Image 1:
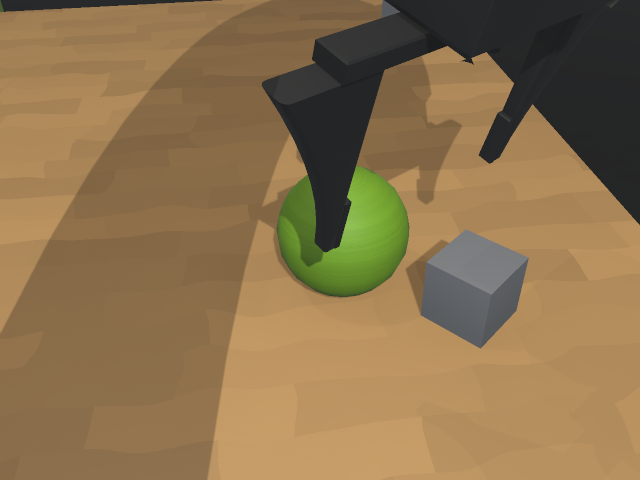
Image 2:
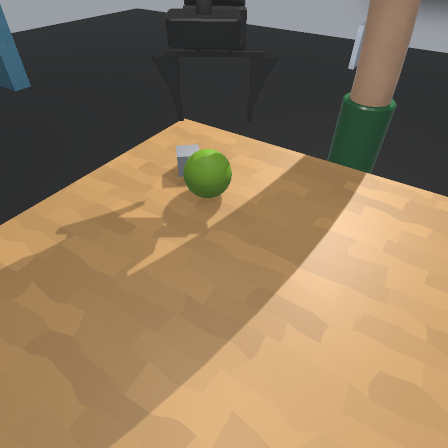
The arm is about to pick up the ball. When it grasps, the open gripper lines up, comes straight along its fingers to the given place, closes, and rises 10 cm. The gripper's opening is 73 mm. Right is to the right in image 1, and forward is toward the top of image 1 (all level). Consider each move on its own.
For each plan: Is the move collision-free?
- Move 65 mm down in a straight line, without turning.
No
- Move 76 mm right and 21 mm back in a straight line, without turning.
Yes
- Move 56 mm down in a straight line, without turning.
No
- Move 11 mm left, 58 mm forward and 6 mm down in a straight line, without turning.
Yes
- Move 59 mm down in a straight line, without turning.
No
